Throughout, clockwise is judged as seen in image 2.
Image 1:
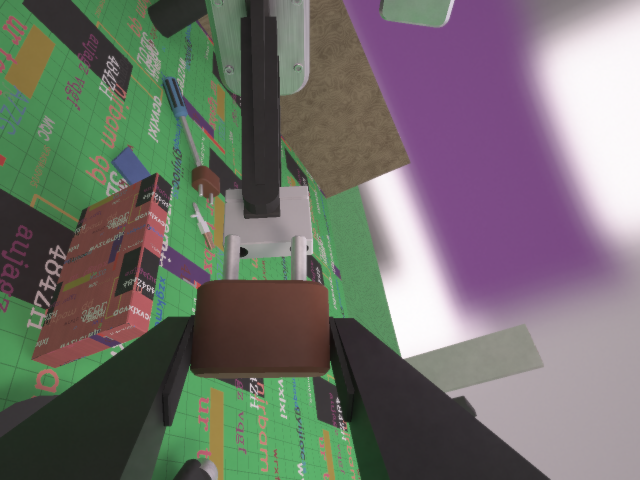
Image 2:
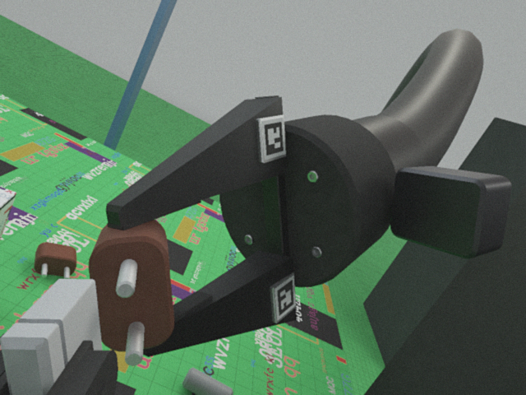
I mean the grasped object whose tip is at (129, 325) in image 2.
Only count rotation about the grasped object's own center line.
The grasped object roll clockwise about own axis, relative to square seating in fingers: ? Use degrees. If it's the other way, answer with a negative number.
+3

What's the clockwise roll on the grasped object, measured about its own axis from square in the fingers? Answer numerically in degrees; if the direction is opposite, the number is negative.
+3

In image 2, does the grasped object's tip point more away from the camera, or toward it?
Toward
